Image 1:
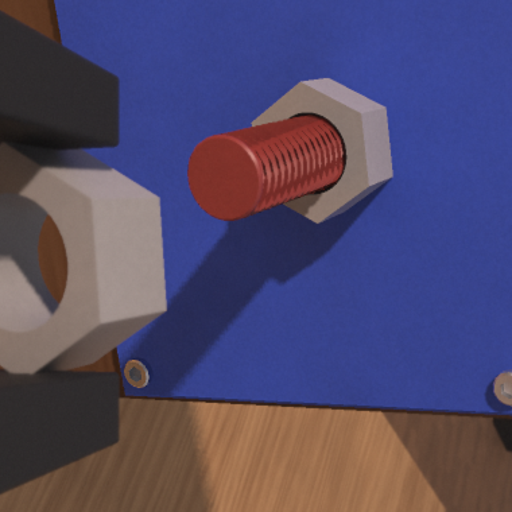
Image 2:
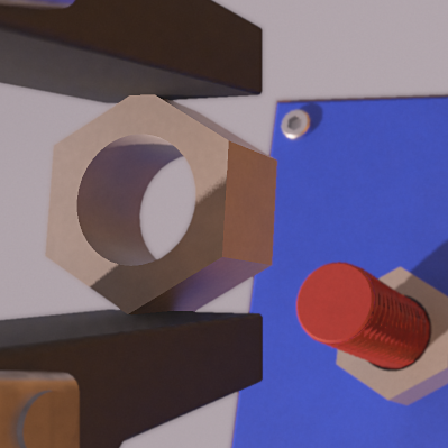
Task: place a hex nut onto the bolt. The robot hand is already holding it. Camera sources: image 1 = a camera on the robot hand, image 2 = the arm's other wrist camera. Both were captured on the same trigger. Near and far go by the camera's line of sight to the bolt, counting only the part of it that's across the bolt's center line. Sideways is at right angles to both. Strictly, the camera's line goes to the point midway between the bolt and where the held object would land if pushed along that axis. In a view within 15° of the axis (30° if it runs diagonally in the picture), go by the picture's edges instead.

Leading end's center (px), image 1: [87, 255]
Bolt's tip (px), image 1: [222, 178]
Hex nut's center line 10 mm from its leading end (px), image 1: [14, 263]
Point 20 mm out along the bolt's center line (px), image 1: [129, 205]
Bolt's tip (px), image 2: [334, 301]
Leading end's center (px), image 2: [193, 213]
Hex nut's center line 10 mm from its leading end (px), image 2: [136, 199]
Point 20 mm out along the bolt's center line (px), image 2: [268, 267]
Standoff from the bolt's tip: 32.0 mm
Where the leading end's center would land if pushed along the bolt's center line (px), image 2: [315, 279]
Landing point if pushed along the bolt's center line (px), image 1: [246, 201]
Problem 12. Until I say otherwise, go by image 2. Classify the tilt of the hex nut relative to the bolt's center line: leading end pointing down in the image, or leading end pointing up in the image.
Up
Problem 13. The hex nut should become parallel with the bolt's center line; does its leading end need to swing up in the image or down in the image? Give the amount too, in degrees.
8° down
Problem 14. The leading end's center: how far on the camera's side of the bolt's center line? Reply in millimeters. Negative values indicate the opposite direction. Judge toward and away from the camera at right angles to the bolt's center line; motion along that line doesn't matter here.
-4.2
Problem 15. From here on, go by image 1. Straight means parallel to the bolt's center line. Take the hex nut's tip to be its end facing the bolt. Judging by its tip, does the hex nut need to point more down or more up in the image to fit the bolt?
up
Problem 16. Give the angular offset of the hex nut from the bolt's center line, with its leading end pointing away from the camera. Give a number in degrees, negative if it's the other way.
2
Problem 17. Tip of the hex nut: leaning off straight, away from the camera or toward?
Away
